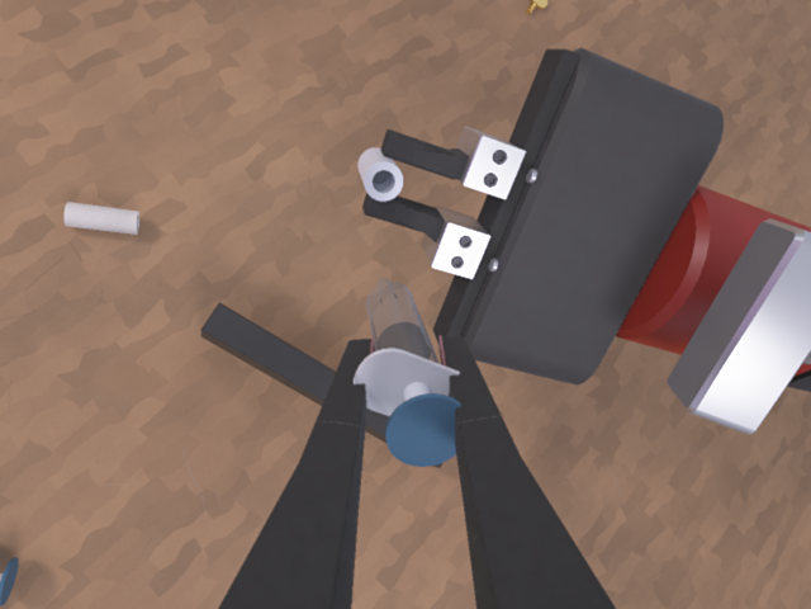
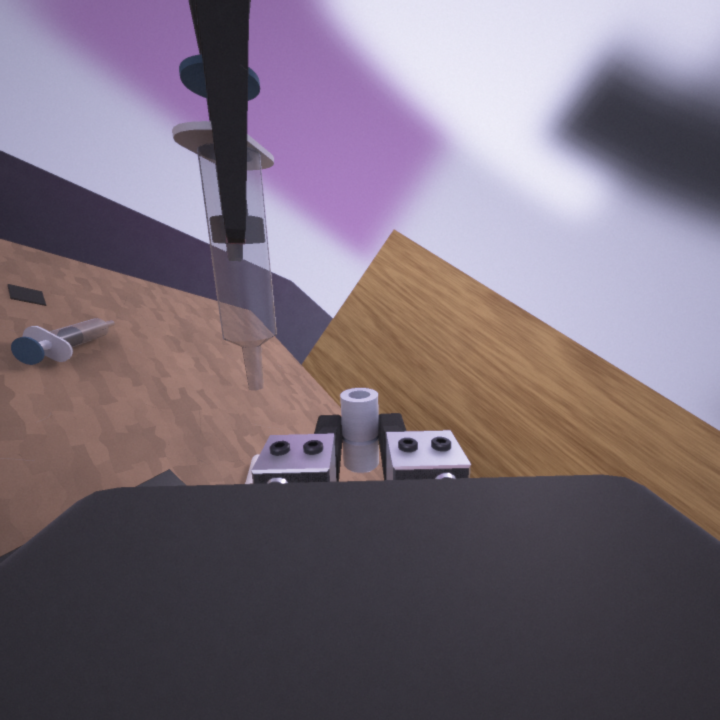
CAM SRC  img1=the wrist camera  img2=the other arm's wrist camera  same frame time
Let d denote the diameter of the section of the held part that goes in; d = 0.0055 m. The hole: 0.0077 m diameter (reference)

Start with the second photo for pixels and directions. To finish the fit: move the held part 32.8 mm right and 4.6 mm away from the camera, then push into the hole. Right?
Yes. It's already straight, so go ahead.
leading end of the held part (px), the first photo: (383, 282)
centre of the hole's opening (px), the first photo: (383, 181)
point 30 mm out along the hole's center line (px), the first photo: (396, 206)
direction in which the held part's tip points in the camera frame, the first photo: [-0.15, -0.43, 0.89]
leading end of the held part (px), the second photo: (256, 387)
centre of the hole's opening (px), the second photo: (359, 394)
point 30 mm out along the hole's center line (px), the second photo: (356, 306)
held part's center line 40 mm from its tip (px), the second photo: (240, 252)
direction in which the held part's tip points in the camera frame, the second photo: [0.03, 0.97, 0.26]
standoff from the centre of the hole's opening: 7.0 mm
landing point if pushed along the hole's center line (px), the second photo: (258, 408)
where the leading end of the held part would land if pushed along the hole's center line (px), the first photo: (381, 275)
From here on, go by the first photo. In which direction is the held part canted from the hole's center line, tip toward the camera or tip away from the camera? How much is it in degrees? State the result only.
0 deg
